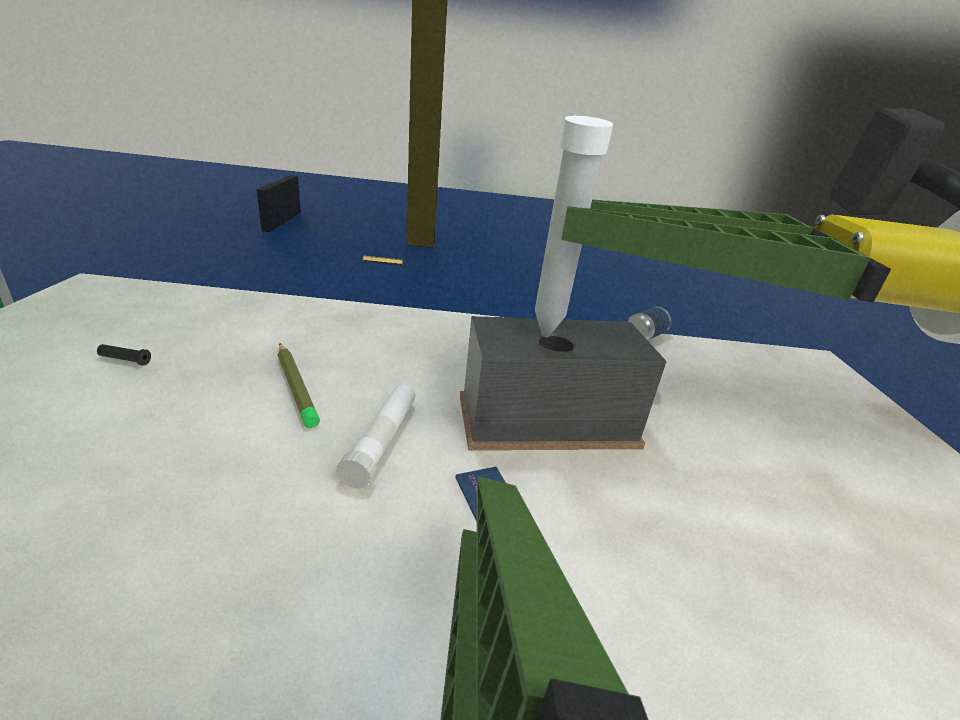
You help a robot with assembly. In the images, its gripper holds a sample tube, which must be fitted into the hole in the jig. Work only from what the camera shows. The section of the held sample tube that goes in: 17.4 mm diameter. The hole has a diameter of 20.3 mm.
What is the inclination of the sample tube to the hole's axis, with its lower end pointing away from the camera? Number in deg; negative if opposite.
8
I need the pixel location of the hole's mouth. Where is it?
[556, 342]
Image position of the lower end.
[545, 335]
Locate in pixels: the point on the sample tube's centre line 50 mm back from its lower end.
[562, 253]
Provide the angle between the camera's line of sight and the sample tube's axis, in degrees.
57°
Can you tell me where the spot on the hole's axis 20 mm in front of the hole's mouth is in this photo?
[562, 310]
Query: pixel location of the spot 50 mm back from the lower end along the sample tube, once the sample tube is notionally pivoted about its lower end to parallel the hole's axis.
[561, 249]
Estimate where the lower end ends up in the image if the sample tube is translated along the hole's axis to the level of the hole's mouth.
[544, 340]
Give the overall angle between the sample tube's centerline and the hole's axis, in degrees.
8°
